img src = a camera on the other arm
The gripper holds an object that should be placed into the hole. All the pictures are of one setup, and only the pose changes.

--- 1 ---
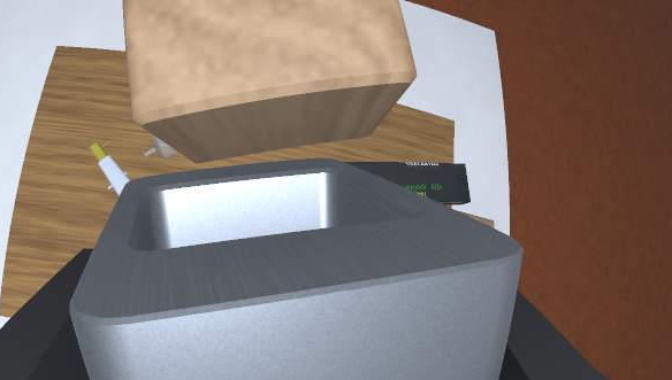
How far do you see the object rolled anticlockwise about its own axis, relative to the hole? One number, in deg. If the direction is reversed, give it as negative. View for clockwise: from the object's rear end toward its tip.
-13
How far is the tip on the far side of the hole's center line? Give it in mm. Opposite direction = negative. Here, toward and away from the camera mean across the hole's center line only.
1.4
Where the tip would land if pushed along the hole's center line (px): (283, 193)

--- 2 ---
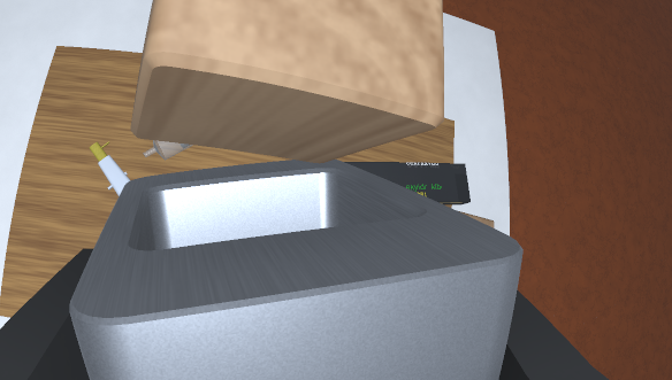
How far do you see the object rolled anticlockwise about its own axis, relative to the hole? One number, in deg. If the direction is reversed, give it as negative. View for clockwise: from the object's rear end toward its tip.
7
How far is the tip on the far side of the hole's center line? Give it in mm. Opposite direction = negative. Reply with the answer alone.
-6.7
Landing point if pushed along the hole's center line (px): (268, 204)

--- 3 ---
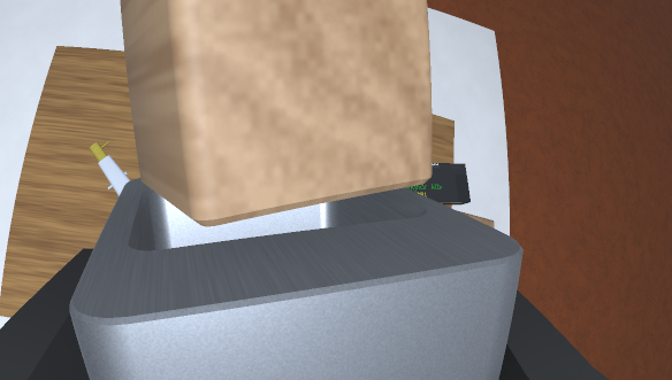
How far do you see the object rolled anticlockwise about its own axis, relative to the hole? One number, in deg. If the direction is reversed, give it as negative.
14
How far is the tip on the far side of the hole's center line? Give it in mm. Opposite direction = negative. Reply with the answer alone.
0.5
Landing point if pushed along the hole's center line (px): (273, 194)

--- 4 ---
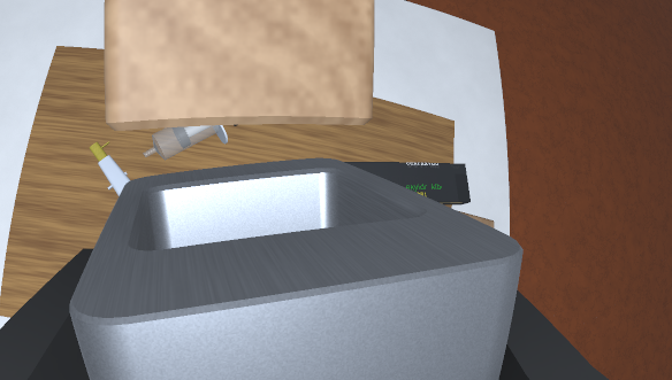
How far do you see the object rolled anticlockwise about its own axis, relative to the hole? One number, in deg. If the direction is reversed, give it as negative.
8
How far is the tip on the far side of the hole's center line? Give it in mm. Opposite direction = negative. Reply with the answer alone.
4.6
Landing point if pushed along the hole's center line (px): (225, 193)

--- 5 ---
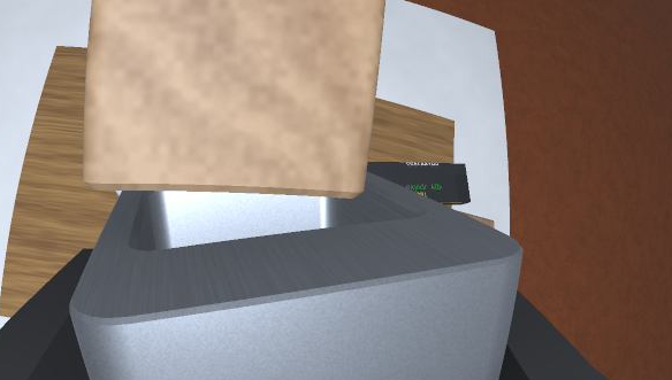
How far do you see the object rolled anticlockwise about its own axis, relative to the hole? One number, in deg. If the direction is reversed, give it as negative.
0
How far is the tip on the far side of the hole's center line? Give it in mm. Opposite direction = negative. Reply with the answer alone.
1.4
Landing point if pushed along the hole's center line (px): (218, 198)

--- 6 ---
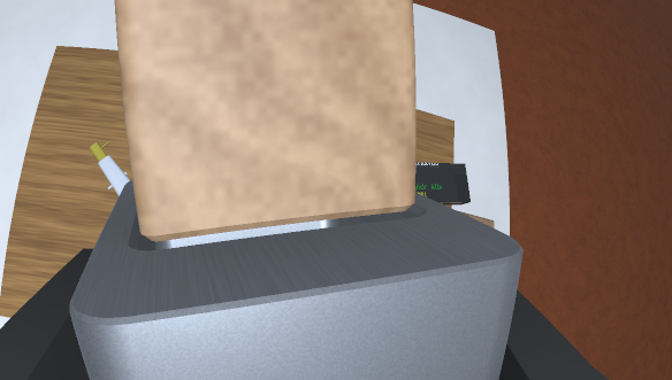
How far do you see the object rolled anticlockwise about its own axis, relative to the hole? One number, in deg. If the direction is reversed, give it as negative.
0
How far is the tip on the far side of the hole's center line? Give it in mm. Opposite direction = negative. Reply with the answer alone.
0.0
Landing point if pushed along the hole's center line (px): (261, 196)

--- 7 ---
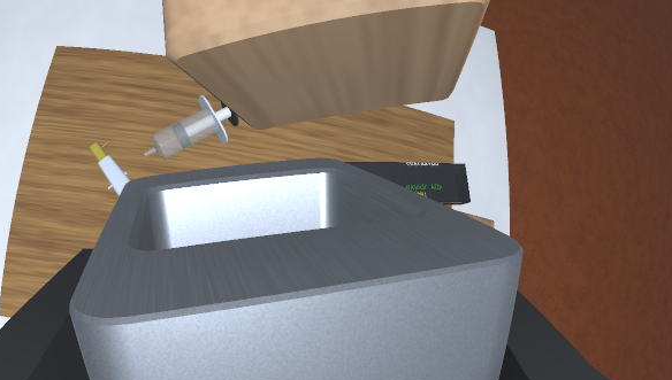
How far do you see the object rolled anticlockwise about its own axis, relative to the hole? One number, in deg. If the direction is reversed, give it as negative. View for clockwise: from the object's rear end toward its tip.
-25
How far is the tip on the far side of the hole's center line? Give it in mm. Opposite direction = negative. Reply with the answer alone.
-7.0
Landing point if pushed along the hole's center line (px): (345, 202)

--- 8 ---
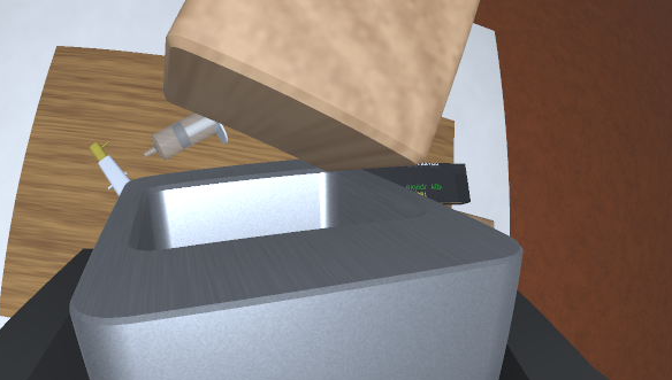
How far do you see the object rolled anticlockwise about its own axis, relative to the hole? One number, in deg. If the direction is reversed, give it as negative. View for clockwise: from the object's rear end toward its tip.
-1
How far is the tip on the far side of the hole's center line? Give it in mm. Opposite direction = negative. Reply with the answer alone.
0.2
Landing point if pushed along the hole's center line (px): (274, 195)
